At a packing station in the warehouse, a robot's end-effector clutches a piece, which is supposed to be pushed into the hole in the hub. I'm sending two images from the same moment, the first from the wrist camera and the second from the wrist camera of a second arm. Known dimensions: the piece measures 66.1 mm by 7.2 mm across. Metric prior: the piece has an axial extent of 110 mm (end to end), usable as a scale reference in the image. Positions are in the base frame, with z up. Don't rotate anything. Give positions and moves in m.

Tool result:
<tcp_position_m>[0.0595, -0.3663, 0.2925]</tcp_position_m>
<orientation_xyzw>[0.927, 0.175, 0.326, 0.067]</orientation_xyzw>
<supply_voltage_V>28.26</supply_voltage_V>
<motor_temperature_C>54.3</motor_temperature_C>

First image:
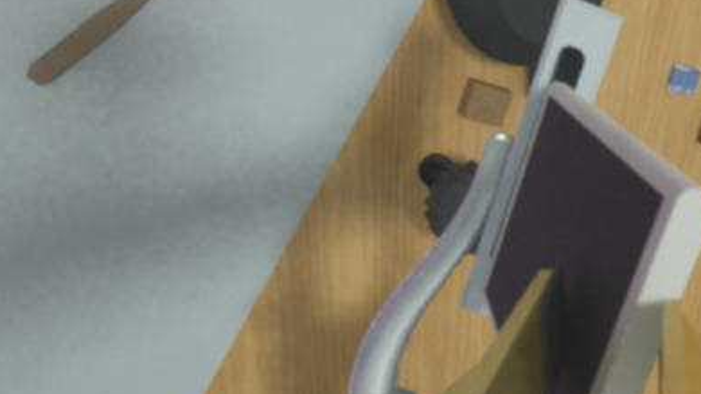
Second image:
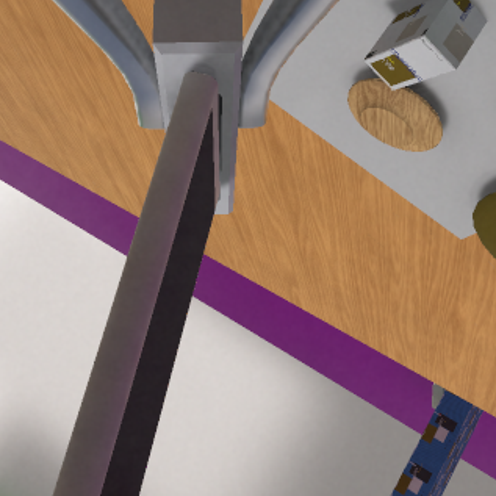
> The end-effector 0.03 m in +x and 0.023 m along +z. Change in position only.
[0.0300, 0.0000, 0.0230]
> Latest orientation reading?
[0.927, 0.175, 0.326, 0.067]
